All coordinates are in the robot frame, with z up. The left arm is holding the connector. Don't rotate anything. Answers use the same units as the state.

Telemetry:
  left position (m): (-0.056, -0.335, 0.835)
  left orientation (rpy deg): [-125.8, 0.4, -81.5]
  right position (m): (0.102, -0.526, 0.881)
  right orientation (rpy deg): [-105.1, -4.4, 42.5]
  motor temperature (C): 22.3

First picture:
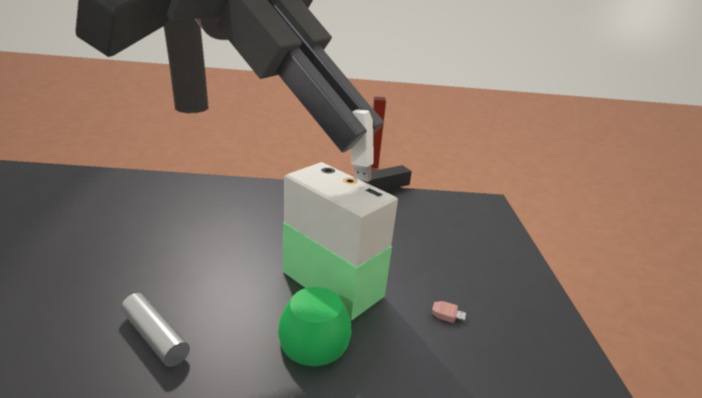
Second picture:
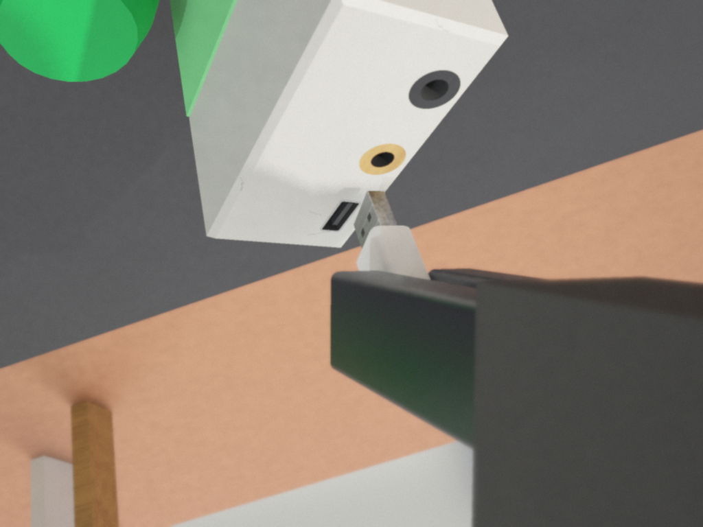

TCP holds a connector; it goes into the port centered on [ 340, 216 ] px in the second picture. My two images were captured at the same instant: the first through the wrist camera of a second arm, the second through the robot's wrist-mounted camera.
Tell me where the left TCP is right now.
(-0.056, -0.335, 0.835)
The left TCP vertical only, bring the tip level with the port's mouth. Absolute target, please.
(-0.056, -0.335, 0.829)
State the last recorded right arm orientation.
[-105.1, -4.4, 42.5]
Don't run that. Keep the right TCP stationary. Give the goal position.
(0.102, -0.526, 0.881)
